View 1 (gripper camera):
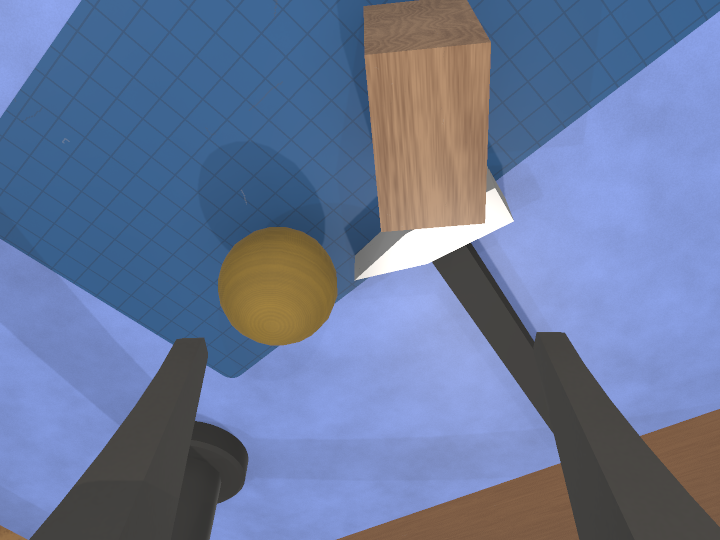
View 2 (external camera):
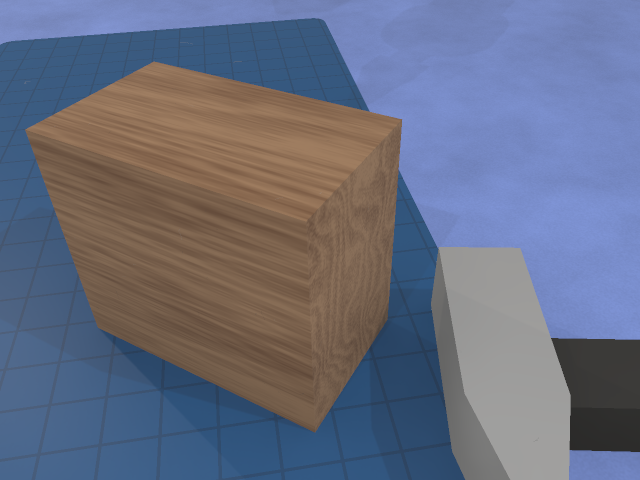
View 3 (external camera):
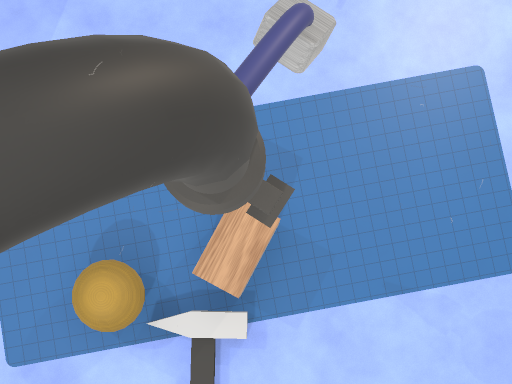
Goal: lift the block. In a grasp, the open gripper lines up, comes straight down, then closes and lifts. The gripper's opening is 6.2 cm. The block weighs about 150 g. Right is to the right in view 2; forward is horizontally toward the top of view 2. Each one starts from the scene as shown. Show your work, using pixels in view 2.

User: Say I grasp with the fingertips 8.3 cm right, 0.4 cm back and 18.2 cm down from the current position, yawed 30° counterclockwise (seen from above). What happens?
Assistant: Open fingertips: [393, 359] and [386, 204]
Their height above the table: 3.0 cm
Way in: clear.
The fingers overlap it by 4.0 cm from their tips.
They meet a corner or a slope.
That's too steep for friction to hold.
Answer: It slips out as the fingers close.

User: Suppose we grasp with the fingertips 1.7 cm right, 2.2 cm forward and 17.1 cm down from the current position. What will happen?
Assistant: Open fingertips: [74, 242] and [228, 141]
Their height above the table: 4.1 cm
Way in: clear.
The fingers overlap it by 2.9 cm from their tips.
Width at the pads: 4.6 cm
Once gripped, the pads press on it head-on.
Weight: about 150 g
Center of mass: [230, 237], 2.8 cm horizontally from the middle of where it's gripped
The pads can hold that.
Answer: It's held firmly, and lifts cleanly.

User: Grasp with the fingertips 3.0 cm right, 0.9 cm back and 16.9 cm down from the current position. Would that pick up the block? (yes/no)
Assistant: Open fingertips: [86, 325] and [259, 190]
Their height above the table: 4.3 cm
Way in: a finger hits the block at [253, 95].
Answer: no

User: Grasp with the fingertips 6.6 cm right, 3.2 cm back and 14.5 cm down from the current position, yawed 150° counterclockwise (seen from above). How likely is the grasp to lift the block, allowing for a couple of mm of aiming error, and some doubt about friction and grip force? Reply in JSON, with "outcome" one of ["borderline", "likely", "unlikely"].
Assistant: Open fingertips: [172, 275] and [456, 185]
Their height above the table: 6.7 cm
Way in: clear.
The fingers overlap it by 0.3 cm from their tips.
They meet a corner or a slope.
That's too steep for friction to hold.
Answer: {"outcome": "unlikely"}

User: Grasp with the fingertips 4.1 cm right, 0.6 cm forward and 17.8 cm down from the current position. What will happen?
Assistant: Open fingertips: [160, 303] and [301, 185]
Their height above the table: 3.4 cm
Way in: clear.
The fingers overlap it by 3.6 cm from their tips.
Width at the pads: 4.7 cm
Once gripped, the pads press on it head-on.
Weight: about 150 g
Center of mass: [230, 237], 0.2 cm horizontally from the middle of where it's gripped
The pads can hold that.
Answer: It's held firmly, and lifts cleanly.

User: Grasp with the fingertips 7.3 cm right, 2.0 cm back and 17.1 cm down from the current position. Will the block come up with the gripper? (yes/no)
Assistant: Open fingertips: [277, 367] and [413, 215]
Their height above the table: 4.1 cm
Way in: clear.
The fingers overlap it by 2.9 cm from their tips.
Width at the pads: 4.6 cm
Once gripped, the pads press on it head-on.
Weight: about 150 g
Center of mass: [230, 237], 4.2 cm horizontally from the middle of where it's gripped
The pads can hold that.
Answer: yes
